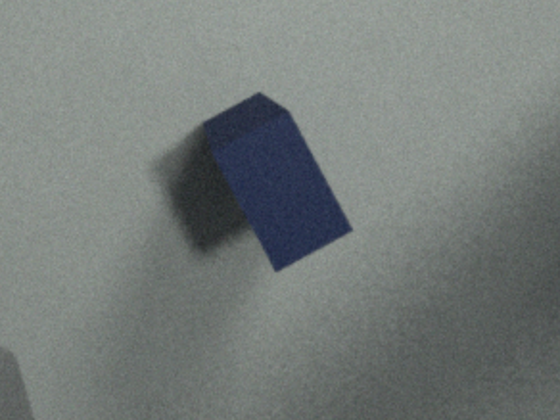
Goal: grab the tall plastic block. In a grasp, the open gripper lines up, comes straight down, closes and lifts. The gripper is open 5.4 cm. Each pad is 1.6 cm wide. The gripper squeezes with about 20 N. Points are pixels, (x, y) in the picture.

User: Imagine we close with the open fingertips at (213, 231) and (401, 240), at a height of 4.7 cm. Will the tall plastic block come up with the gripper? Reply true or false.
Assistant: false
